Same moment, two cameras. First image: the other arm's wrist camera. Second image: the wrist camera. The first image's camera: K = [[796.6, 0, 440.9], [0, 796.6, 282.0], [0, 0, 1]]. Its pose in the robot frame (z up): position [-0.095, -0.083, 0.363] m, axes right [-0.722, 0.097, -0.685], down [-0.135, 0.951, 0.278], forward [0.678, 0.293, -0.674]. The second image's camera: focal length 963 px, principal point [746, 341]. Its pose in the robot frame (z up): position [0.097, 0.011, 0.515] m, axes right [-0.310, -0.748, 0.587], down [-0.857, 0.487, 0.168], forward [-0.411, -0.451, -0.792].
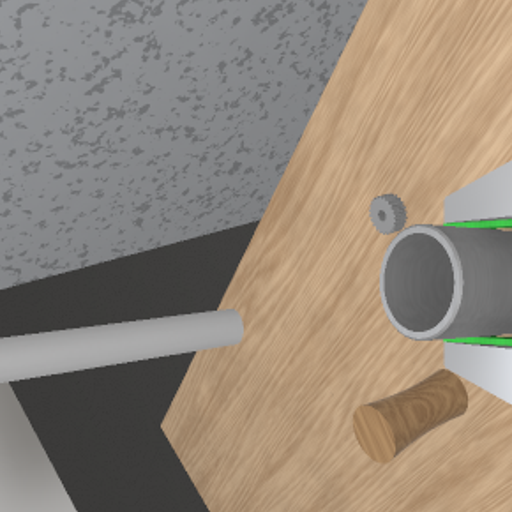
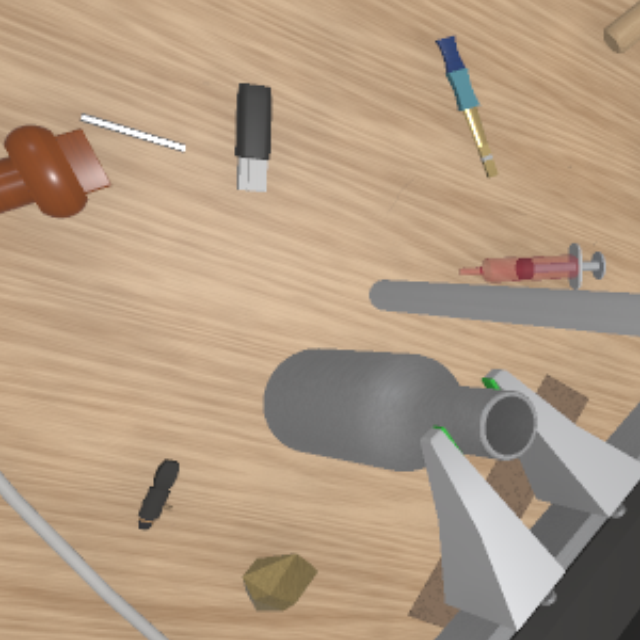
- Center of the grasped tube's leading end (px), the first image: [233, 326]
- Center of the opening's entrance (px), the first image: [417, 282]
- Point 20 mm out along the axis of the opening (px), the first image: [316, 282]
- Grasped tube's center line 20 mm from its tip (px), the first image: [136, 340]
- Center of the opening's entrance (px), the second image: [510, 425]
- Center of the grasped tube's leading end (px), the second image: [384, 295]
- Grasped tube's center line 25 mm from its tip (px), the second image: [437, 299]
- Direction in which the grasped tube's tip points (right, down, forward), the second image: [-0.72, -0.07, 0.69]
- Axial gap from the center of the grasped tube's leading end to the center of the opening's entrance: 2 mm
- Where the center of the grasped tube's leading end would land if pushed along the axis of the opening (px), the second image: [379, 295]
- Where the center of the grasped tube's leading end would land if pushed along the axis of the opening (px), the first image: [243, 326]

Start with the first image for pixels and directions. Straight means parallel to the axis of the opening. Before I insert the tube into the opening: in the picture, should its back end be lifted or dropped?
Lifted

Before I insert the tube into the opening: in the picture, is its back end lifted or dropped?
Dropped

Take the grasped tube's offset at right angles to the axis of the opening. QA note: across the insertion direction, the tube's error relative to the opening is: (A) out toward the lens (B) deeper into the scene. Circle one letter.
B

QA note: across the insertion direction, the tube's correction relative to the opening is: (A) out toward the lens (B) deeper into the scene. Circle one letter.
A

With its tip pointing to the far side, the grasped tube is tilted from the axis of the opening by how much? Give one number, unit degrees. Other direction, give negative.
-1.0

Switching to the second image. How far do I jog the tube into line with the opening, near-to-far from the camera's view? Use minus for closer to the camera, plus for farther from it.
+40 mm

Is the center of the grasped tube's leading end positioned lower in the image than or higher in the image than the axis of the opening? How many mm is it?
30 mm higher

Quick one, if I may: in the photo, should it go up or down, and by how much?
Down, 30 mm

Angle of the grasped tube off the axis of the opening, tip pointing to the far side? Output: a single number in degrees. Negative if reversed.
4.2

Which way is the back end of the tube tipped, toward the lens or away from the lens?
Toward the lens
